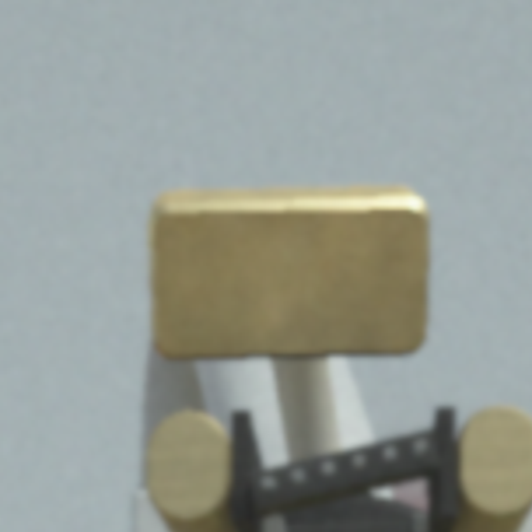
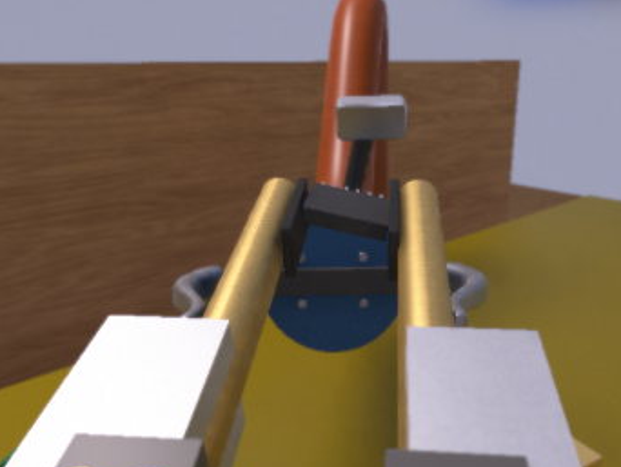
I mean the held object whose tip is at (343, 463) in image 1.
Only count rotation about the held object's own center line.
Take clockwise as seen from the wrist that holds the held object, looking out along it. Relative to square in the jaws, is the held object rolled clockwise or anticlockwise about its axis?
clockwise
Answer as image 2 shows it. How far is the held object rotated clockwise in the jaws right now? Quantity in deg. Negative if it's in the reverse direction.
13
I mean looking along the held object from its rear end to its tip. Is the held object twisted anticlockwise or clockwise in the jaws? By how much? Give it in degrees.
13° clockwise
